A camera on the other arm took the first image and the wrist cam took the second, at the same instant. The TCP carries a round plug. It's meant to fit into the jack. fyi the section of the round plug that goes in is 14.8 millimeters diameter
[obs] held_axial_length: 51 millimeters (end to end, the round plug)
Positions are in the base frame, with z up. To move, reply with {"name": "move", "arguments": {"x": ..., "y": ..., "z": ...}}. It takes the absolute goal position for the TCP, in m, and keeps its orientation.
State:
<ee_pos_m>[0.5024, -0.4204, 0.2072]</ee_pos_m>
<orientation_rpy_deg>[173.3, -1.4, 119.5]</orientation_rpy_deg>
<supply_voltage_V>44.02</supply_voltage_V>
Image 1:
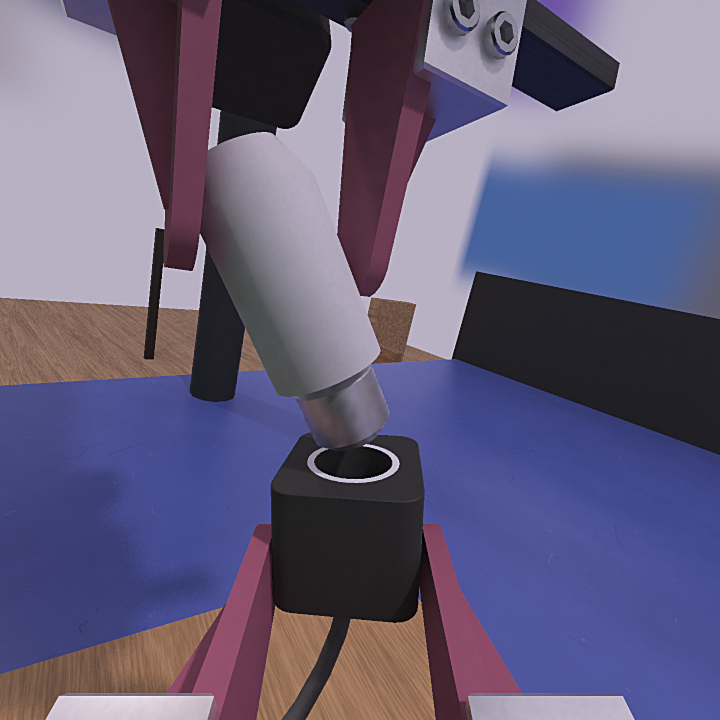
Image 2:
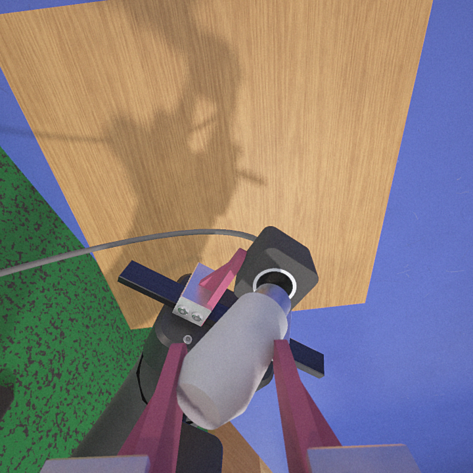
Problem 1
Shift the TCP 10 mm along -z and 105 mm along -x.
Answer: {"name": "move", "arguments": {"x": 0.3974, "y": -0.4204, "z": 0.1972}}
